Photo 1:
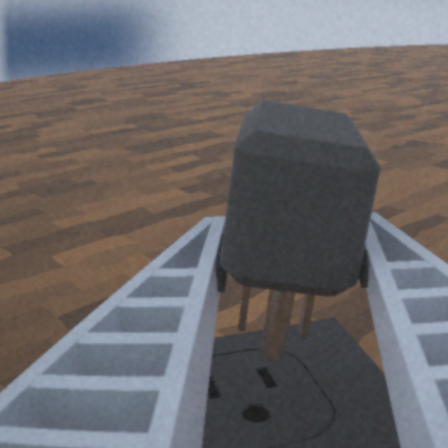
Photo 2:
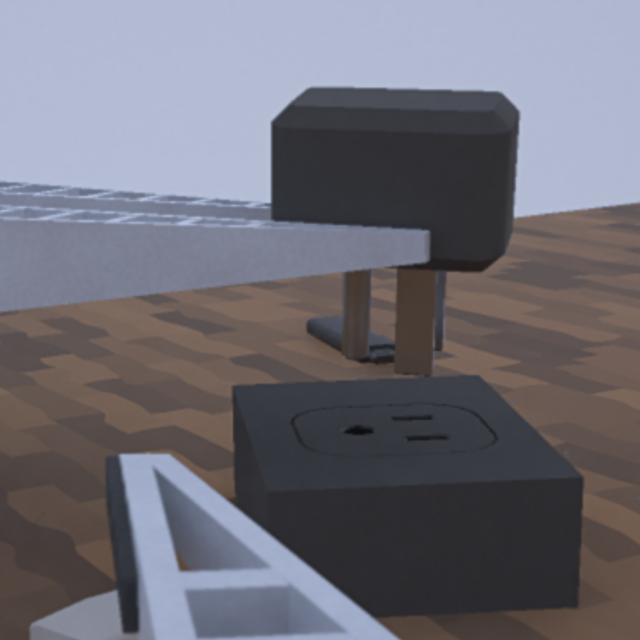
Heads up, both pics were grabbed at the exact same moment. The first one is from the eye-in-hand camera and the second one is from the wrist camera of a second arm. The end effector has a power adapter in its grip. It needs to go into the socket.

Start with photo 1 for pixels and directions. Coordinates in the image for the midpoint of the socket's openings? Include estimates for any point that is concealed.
(247, 396)

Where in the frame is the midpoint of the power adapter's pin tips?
(272, 340)

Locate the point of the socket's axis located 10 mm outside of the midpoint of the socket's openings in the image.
(246, 357)

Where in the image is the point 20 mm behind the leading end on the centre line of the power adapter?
(286, 249)

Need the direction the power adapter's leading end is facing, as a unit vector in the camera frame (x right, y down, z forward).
[-0.18, 0.94, 0.27]

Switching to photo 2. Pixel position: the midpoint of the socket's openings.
(391, 428)

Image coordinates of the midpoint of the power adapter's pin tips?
(389, 359)

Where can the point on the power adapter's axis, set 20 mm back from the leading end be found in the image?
(392, 246)

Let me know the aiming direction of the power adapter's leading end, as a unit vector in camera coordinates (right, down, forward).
[0.03, 0.92, 0.38]

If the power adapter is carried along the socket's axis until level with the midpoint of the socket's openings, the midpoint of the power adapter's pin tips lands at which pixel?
(388, 437)

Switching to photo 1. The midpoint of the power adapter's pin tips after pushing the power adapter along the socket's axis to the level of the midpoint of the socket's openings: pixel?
(272, 395)

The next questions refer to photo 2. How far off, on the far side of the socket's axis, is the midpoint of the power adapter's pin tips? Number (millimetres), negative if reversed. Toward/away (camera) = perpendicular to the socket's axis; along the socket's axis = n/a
-5.2

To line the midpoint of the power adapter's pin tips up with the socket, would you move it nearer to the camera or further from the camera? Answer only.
further

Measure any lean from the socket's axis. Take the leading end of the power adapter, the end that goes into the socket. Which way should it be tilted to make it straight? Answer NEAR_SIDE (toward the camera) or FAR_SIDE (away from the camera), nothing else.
NEAR_SIDE

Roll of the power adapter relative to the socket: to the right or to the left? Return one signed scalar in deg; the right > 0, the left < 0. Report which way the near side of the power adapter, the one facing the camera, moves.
-20

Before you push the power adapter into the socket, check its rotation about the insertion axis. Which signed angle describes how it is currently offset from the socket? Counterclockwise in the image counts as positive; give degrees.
-20°

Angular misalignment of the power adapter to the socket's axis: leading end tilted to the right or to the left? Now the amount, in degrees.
1 degree left

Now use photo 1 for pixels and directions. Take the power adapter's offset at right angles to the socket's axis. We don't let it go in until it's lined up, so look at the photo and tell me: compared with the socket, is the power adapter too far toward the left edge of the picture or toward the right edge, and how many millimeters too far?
Toward the right edge, 5.2 mm

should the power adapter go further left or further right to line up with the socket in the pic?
further left
